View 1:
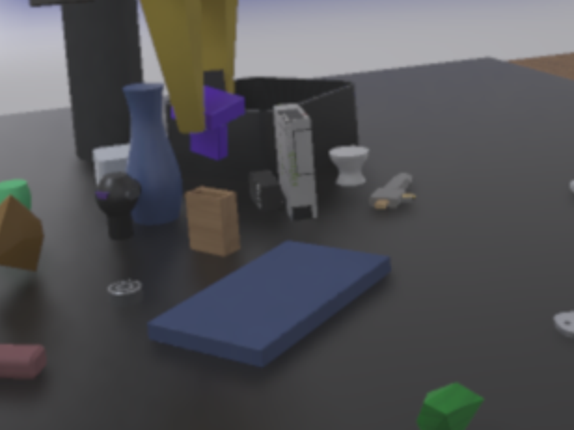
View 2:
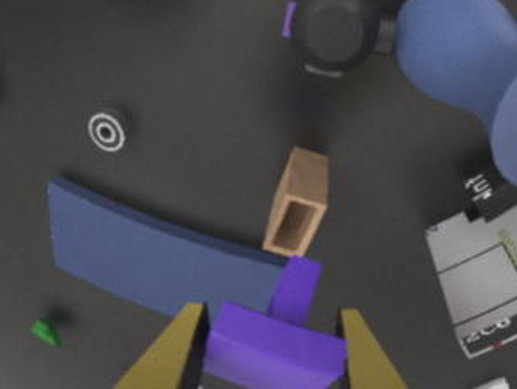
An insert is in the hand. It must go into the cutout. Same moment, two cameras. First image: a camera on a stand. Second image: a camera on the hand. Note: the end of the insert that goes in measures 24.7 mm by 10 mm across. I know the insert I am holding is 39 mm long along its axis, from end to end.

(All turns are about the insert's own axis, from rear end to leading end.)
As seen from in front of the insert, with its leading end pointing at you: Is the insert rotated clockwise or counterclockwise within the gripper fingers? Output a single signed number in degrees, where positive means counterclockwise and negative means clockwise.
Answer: +15
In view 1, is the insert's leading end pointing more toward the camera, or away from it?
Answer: away
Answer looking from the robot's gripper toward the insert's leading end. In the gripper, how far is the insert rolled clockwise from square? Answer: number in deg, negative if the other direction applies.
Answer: +15
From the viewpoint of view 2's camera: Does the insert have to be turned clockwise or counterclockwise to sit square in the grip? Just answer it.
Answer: counterclockwise
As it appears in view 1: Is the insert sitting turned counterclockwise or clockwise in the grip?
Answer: clockwise
